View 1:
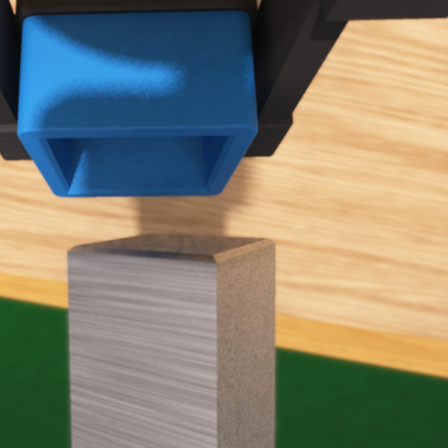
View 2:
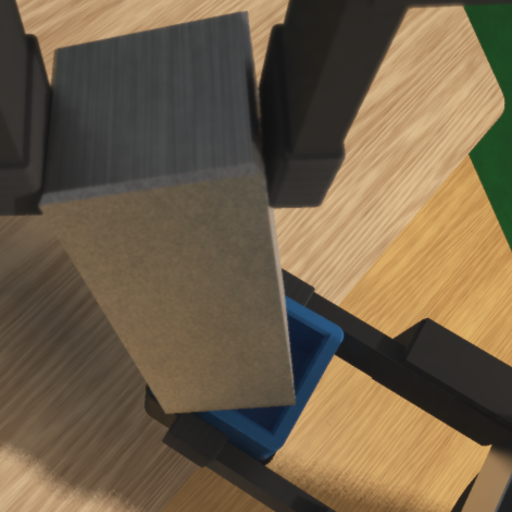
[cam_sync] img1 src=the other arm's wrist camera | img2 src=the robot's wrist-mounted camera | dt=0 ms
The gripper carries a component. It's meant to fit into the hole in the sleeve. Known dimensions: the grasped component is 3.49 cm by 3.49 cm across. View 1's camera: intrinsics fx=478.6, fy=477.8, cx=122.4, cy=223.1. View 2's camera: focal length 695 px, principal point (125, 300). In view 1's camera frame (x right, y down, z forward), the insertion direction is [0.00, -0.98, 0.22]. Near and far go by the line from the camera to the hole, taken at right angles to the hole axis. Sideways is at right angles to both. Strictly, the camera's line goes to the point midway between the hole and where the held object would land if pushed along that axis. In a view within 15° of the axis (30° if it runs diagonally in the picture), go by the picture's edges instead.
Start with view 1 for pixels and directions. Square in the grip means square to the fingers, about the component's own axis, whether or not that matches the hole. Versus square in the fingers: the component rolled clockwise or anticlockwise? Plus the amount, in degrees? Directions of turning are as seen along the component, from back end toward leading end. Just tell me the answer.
Clockwise, 1 deg

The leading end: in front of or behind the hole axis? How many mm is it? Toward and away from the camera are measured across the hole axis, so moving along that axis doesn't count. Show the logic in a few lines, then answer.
View 1: leading end at (175, 241), hole at (137, 169)
View 2: leading end at (226, 352), hole at (248, 351)
Let g be the gap along the axis, d the offset away from view 1's camera, and s the offset to the right in view 1
s ≈ 8.4 mm
In view 1 it looks 16.4 mm out along the axis: 0.94 g + 0.33 d - 0.01 s = 16.4
In view 2 it looks -5.3 mm across the axis (right is positive): -1.0 d + 0.01 s = -5.3
Solving: g = 15.6 mm, d = 5.4 mm
=> Behind, 5.4 mm

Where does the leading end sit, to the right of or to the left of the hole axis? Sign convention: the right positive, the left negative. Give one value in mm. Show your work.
Leading end at (175, 241), hole at (137, 169)
Gap along the axis ≈ 15.6 mm
Pushed straight in, it lands at (173, 176)
Its miss has a component of 36.6 px to the right
Scale that way ≈ 4.36 px/mm
Offset = 36.6 / 4.36 = 8.4 mm
=> 8.4

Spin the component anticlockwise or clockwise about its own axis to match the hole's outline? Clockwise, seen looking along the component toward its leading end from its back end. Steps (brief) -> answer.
Across its leading end, its midline runs from (117, 238) to (244, 245)
Matched to the hole, that would run from (104, 242) to (247, 240)
So it's rolled about 33° anticlockwise
=> Clockwise

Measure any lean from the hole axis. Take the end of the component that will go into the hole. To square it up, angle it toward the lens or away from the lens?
Away from the lens

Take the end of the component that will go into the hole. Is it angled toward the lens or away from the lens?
Toward the lens
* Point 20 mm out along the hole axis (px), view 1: (138, 257)
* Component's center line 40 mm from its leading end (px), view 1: (177, 412)
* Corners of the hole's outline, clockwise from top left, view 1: (44, 140), (230, 137), (205, 191), (70, 192)
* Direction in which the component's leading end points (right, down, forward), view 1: [-0.02, -1.00, -0.07]
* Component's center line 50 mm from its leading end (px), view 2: (196, 259)
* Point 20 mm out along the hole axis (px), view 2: (259, 332)
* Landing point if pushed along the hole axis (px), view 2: (220, 366)

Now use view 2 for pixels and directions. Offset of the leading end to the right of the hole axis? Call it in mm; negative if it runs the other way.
-5.6

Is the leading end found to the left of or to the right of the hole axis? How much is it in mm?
Left, 5.6 mm
